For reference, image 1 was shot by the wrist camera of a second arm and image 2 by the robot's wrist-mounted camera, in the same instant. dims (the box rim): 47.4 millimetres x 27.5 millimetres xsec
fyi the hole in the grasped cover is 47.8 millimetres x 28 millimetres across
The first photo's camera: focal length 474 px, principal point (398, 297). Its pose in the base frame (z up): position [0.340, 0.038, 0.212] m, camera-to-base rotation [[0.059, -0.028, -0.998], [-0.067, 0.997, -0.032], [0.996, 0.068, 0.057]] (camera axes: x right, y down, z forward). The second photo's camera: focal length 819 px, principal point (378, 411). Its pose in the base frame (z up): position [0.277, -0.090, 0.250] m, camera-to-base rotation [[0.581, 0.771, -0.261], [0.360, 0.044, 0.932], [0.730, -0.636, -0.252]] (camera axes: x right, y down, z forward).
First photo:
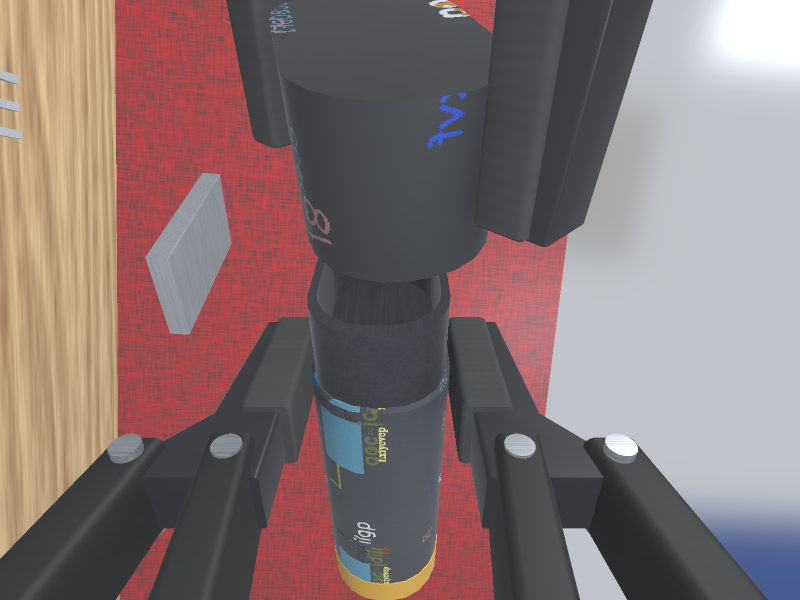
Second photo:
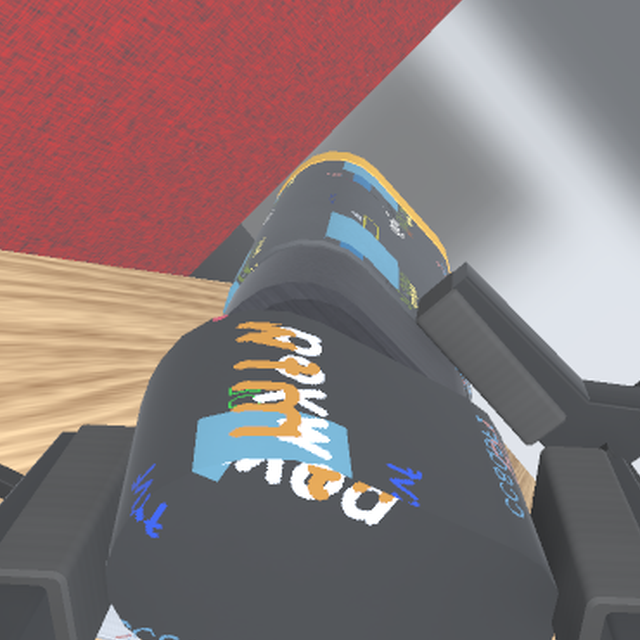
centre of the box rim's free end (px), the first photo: (380, 265)
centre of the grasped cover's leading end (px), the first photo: (384, 193)
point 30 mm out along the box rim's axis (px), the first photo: (377, 118)
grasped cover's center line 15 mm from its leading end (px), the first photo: (382, 120)
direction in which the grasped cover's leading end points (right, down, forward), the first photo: [0.01, 0.71, 0.71]
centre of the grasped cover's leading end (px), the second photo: (330, 445)
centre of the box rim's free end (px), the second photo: (344, 412)
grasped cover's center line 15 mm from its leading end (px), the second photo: (338, 520)
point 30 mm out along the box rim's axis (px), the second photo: (332, 525)
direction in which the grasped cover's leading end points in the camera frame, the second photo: [-0.11, -0.59, 0.80]
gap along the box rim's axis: 1.50 cm
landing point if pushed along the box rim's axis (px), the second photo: (337, 397)
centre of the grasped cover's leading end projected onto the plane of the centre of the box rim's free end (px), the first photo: (385, 259)
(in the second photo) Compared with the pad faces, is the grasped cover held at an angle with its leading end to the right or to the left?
left
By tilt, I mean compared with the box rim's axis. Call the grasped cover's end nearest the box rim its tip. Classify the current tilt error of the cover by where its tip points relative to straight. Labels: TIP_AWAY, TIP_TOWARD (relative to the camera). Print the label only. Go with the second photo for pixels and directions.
TIP_TOWARD
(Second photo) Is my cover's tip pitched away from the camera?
No.
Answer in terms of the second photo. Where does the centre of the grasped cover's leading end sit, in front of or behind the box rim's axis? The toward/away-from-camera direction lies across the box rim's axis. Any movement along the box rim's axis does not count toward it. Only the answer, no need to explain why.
in front
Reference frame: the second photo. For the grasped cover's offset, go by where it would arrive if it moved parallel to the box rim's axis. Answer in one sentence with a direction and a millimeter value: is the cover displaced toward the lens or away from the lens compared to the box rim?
It is displaced 2.6 mm toward the lens.
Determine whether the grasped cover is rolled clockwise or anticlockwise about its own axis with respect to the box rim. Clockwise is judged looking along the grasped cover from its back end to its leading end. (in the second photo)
anticlockwise
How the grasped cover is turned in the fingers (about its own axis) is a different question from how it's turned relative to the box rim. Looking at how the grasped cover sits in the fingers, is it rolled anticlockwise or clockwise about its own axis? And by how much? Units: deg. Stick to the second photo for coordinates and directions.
32° clockwise
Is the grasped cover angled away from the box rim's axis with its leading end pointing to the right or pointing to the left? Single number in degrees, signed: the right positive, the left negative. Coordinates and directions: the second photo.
-8
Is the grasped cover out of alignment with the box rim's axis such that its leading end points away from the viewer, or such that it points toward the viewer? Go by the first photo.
away
